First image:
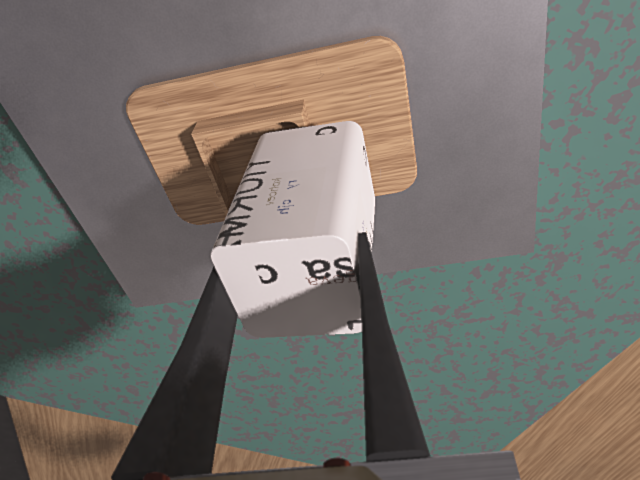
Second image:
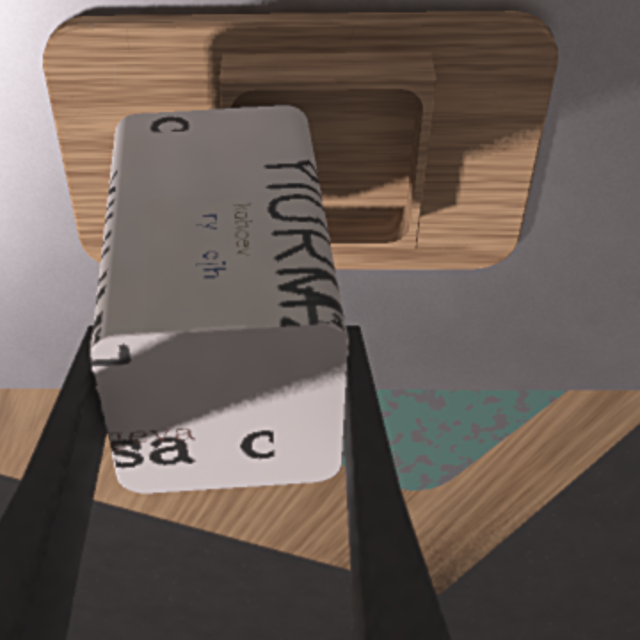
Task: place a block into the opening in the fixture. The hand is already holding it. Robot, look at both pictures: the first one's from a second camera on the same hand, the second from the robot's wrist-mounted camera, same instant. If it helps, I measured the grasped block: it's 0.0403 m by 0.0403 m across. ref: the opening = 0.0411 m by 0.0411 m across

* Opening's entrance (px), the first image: (262, 173)
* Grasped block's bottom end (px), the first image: (318, 172)
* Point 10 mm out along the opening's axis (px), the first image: (259, 186)
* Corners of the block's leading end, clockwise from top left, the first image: (255, 134), (360, 118), (376, 207), (283, 217)
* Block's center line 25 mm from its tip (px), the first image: (309, 210)
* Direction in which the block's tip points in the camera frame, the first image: [0.12, -0.64, 0.75]
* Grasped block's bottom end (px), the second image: (216, 190)
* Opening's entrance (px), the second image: (325, 171)
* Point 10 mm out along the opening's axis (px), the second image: (326, 197)
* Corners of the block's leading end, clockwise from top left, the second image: (112, 114), (308, 103), (306, 255), (136, 265)
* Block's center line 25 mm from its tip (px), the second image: (219, 262)
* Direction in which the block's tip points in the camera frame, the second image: [-0.06, -0.68, 0.73]
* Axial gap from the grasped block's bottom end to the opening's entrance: 7.1 mm
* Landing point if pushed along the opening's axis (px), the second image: (218, 172)
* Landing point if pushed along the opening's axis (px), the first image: (319, 163)
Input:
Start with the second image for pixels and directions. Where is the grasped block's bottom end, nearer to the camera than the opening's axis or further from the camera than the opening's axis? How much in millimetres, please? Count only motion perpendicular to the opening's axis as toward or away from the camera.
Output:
Further, 1.1 mm
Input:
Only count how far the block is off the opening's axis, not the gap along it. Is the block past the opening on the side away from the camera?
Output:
Yes
